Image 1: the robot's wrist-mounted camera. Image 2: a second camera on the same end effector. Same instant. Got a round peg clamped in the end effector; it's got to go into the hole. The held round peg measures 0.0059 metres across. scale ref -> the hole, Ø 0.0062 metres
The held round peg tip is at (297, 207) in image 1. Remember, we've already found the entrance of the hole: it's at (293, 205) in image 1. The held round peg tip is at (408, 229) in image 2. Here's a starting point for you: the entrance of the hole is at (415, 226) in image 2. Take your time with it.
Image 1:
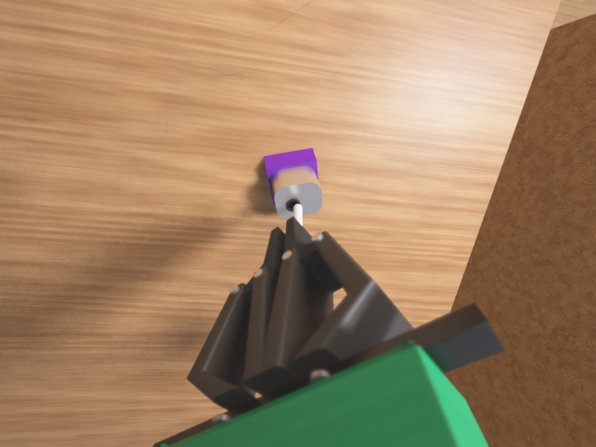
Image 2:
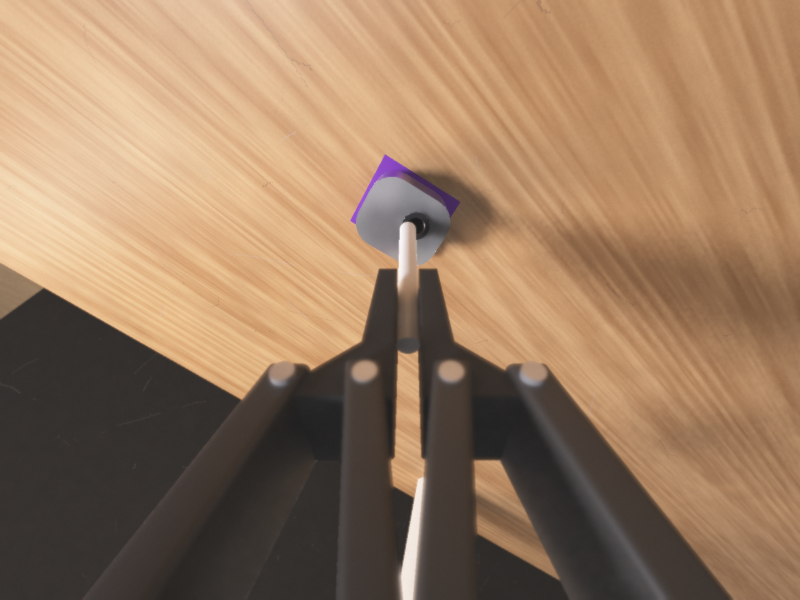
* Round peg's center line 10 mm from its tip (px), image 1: (297, 214)
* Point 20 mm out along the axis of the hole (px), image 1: (297, 224)
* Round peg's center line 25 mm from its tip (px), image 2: (408, 266)
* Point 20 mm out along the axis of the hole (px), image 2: (416, 240)
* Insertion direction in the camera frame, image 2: [0.02, -0.43, 0.90]
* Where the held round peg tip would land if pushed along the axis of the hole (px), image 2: (408, 226)
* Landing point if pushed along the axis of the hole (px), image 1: (296, 203)
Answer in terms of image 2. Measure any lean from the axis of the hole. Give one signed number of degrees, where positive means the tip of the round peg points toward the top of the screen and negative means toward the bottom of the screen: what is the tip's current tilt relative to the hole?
14
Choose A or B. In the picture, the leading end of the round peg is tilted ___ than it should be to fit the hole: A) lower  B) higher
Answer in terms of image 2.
B
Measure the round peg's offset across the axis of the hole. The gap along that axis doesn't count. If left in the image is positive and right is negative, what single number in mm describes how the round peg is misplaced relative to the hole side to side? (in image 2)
+3.0 mm
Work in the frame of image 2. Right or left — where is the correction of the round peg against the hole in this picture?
Right
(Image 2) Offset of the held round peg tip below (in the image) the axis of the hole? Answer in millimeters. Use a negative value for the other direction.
-0.1
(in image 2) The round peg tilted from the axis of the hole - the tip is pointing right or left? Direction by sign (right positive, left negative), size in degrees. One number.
-1
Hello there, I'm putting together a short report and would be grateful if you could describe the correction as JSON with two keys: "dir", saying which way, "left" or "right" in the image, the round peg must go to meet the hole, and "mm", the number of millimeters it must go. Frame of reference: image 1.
{"dir": "left", "mm": 2.7}
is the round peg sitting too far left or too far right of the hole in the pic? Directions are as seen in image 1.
too far right
